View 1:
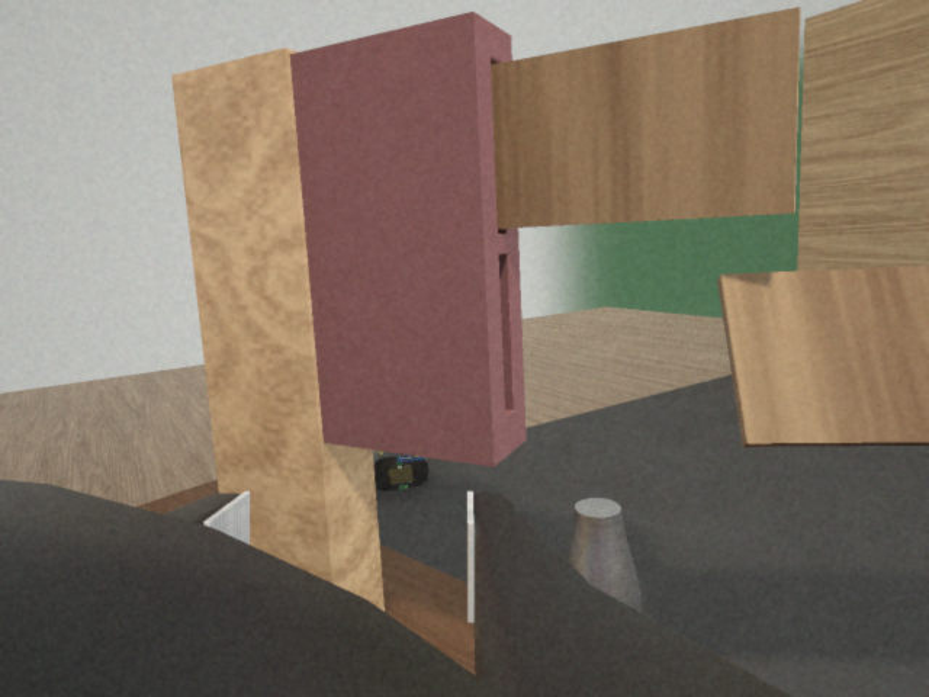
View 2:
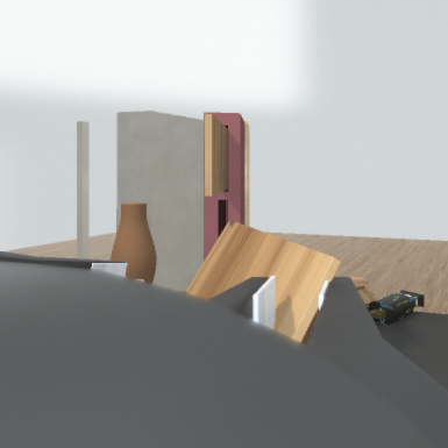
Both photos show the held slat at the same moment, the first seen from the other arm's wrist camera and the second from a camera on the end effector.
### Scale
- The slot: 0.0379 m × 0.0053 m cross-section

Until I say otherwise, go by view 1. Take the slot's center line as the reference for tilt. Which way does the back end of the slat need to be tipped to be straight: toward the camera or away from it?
The back end needs to be tipped toward the camera.
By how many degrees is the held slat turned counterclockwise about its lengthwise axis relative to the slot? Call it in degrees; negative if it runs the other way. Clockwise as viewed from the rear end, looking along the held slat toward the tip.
-32.0
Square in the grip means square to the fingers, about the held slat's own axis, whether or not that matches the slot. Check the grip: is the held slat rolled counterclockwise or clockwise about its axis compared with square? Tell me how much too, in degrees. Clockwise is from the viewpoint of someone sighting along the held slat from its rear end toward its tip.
31.9° clockwise
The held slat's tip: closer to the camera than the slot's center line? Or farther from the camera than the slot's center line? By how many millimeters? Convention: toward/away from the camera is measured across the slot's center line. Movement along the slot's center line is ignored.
0 mm
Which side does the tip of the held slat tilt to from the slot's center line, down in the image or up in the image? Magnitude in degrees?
3.8° down
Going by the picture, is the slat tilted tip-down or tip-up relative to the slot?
tip-down
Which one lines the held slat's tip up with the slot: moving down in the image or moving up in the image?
Up
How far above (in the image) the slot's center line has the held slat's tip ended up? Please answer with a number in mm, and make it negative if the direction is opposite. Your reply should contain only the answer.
-3
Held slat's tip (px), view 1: (730,356)
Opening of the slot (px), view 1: (507,335)
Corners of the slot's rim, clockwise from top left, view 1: (499,254), (508,253), (514,409), (506,415)
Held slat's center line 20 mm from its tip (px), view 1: (837,354)
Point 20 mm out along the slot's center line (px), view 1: (590,337)
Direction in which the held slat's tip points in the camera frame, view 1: [-0.99, 0.03, 0.13]
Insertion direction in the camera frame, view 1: [-0.89, -0.02, 0.46]
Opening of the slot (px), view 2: (223,233)
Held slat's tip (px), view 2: (211,255)
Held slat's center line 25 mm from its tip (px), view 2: (226,266)
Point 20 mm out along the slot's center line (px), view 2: (219,238)
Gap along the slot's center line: 49 mm
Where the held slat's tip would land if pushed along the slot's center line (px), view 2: (222,238)
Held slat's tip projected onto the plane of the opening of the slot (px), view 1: (507,347)
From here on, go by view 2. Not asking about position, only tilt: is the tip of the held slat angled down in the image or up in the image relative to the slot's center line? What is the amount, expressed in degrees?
0.1° down
